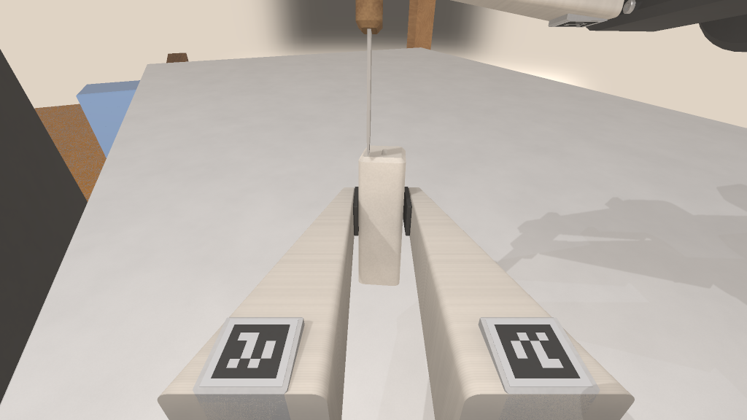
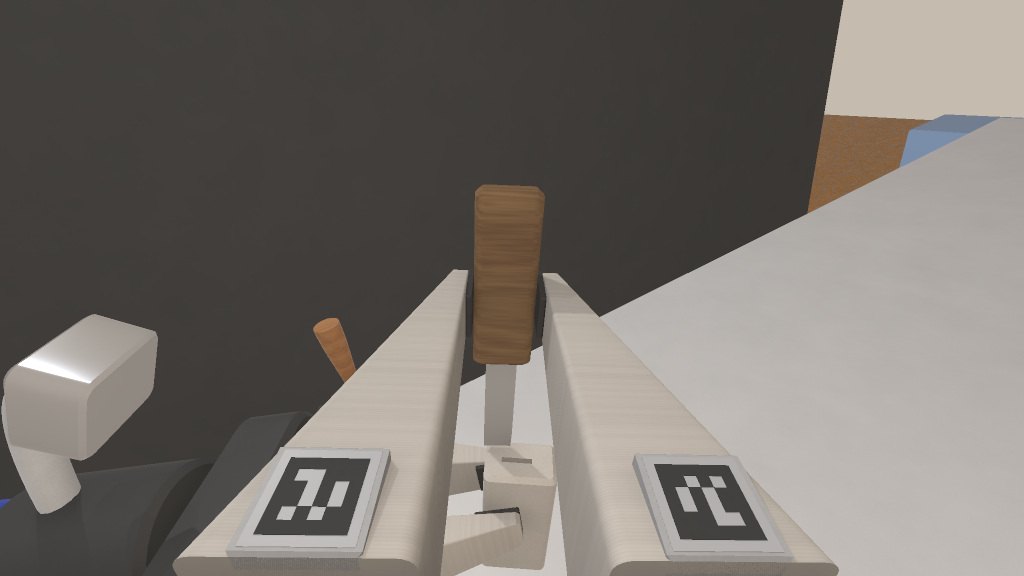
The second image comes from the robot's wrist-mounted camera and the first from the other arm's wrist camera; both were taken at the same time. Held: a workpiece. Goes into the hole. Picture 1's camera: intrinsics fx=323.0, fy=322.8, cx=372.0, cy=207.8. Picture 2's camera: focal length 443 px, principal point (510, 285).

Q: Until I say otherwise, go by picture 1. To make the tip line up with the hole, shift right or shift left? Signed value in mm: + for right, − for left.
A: +7
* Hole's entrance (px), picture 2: (516, 460)
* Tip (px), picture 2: (497, 444)
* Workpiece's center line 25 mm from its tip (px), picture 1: (369, 90)
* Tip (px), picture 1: (368, 153)
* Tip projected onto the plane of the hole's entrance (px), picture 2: (497, 446)
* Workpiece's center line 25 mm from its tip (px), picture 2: (499, 401)
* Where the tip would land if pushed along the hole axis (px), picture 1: (368, 155)

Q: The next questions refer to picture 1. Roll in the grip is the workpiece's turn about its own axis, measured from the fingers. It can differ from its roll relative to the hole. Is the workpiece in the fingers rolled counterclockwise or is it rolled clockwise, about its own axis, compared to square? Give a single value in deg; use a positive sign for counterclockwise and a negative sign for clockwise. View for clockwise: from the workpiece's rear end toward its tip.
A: 0
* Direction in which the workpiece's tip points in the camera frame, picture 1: [-0.02, 0.93, 0.36]
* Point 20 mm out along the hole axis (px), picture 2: (519, 425)
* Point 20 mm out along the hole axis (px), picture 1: (385, 105)

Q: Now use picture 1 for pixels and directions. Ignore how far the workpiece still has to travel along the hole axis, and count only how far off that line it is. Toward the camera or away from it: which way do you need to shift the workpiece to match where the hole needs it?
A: Away

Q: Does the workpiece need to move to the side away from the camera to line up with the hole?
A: Yes
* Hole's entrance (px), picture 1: (384, 151)
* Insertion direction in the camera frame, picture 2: [-0.05, 0.87, 0.49]
